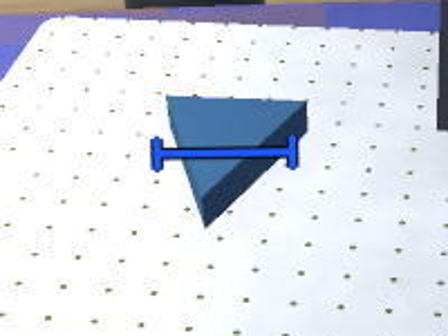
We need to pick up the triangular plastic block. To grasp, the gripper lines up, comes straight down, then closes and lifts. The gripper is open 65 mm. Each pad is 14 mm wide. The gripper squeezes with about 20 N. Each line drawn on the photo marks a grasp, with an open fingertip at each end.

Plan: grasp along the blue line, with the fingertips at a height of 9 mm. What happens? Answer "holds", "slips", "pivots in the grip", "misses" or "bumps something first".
holds
